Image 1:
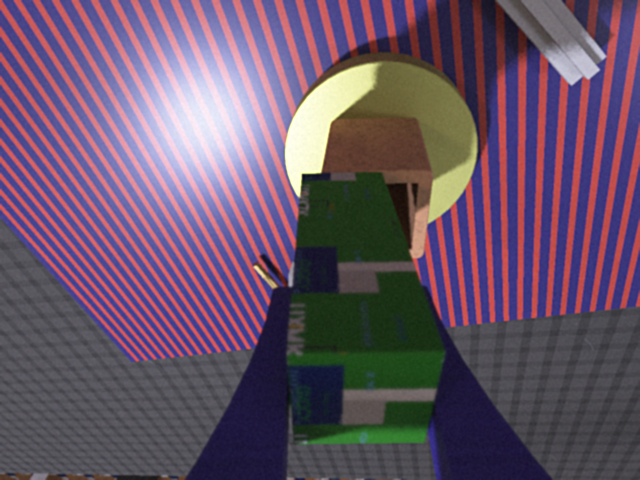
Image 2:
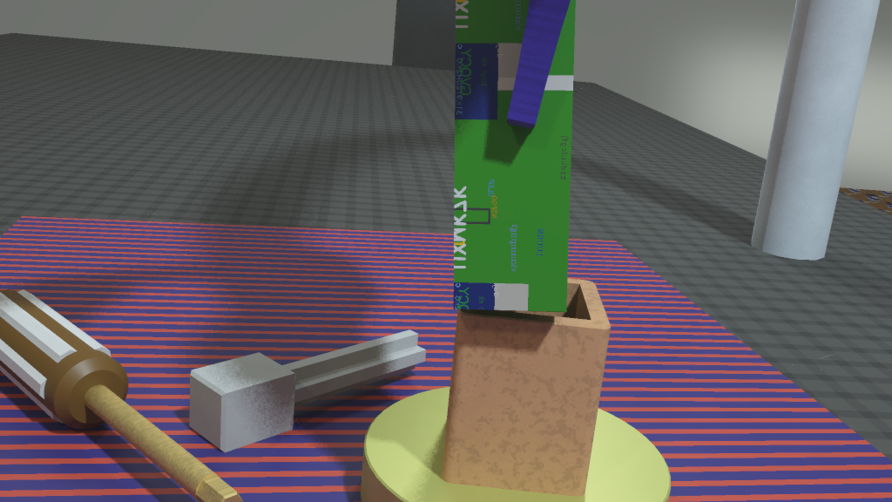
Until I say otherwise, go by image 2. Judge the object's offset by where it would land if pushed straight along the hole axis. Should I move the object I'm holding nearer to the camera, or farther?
I should move it farther.
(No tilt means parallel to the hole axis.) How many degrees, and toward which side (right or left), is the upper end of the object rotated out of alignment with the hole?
6° to the left
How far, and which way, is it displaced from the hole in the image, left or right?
5.2 mm left
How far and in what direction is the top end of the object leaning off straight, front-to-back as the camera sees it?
6° away from the camera
